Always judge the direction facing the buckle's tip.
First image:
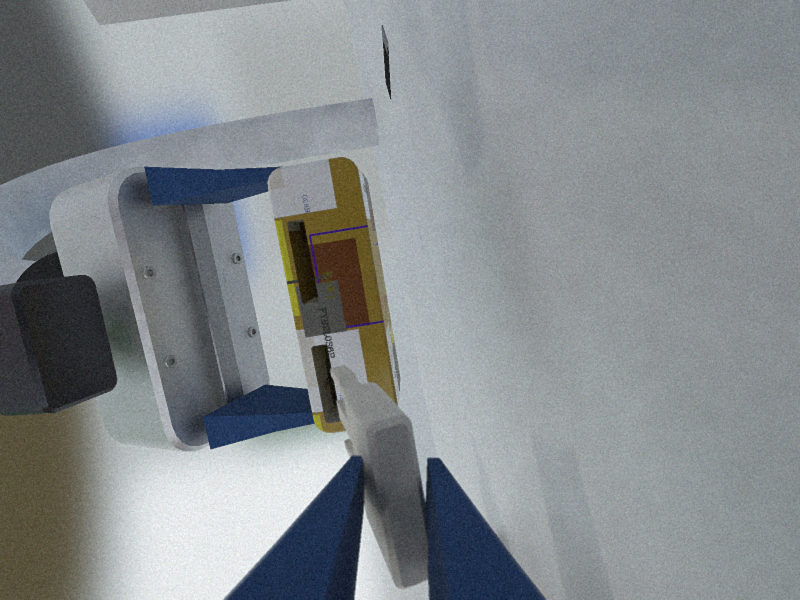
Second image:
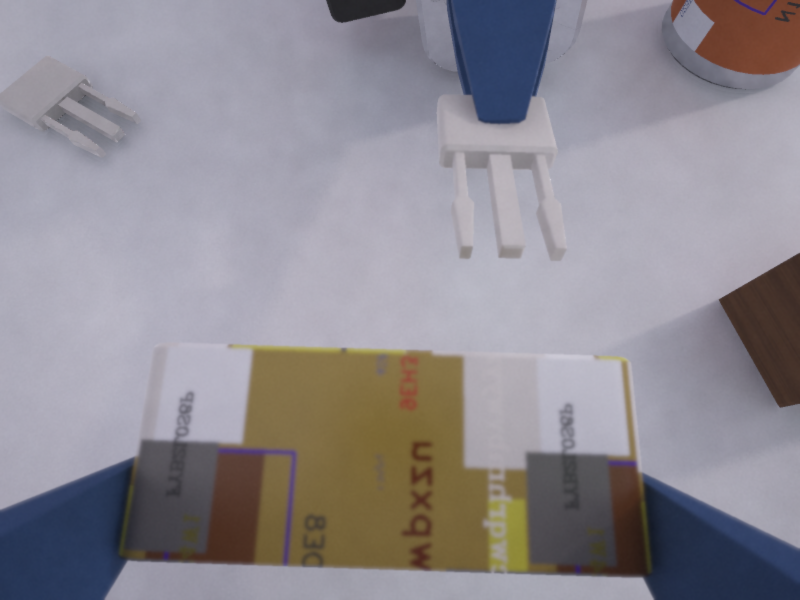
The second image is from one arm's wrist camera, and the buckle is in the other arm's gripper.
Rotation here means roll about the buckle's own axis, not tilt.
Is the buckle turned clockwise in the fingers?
Yes

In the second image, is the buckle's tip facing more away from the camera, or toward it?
Toward
